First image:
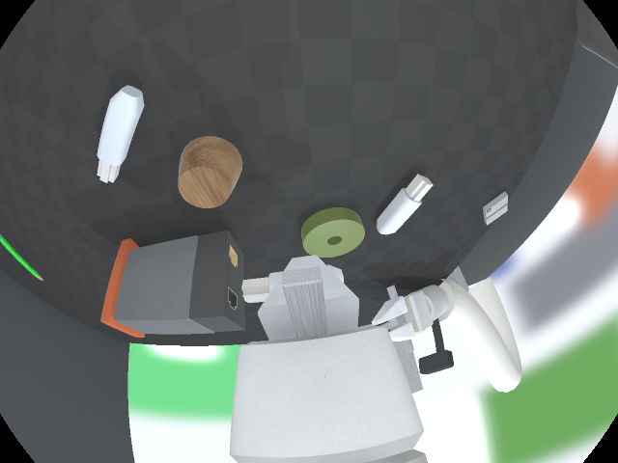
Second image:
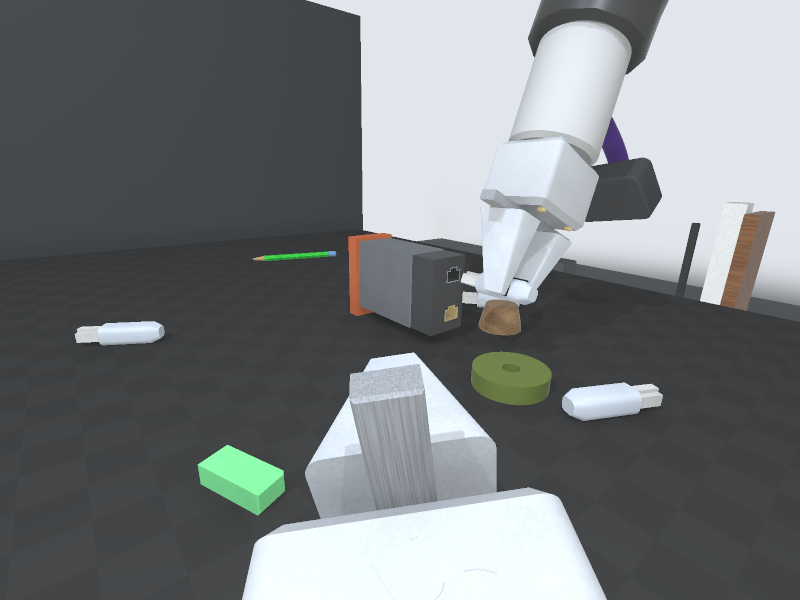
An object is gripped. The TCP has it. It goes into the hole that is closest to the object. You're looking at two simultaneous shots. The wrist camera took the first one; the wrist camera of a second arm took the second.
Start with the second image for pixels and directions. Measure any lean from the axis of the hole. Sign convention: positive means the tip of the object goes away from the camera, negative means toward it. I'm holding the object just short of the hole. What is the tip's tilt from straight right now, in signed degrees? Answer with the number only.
2
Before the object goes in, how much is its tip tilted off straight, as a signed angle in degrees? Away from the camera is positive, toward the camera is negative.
+2°
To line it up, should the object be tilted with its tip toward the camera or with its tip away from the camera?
Tilt it 2° with its tip toward the camera.
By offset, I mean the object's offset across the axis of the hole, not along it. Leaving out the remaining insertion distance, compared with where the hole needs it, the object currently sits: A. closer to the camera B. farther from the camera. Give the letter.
B
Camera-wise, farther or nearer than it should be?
Farther
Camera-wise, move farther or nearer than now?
Nearer
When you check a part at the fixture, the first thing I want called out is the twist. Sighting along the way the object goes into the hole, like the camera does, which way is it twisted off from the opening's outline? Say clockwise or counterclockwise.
clockwise
